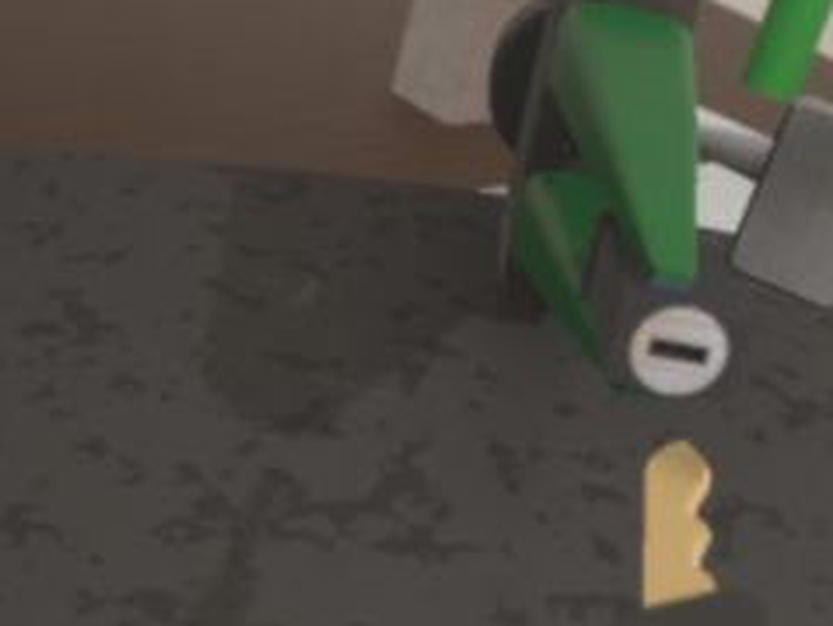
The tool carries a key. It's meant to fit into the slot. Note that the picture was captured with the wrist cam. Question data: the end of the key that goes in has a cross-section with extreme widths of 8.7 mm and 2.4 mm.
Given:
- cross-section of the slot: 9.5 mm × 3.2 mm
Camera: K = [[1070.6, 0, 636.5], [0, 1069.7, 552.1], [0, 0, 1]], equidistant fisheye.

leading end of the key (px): (678, 449)
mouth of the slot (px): (678, 351)
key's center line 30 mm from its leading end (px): (680, 588)
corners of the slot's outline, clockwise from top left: (651, 336), (711, 348), (705, 366), (646, 355)
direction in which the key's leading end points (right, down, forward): [0.02, -0.65, 0.76]
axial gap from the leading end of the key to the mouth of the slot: 14.3 mm
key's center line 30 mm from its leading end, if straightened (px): (711, 573)
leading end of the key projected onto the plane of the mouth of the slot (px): (665, 403)
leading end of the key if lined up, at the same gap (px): (692, 394)

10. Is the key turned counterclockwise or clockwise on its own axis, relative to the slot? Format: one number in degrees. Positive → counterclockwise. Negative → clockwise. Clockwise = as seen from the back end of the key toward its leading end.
34

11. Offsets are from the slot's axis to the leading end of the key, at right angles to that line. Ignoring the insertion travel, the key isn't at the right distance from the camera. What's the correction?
Bring it closer to the camera.

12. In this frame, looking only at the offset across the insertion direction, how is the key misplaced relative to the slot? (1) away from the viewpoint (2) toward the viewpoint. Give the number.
1

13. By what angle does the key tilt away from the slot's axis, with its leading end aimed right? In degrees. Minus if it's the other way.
8

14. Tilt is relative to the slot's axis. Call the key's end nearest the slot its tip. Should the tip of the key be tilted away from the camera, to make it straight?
Yes

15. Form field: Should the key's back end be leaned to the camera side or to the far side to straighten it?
The back end should be leaned 2° to the camera side.
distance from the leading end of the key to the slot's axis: 9.1 mm
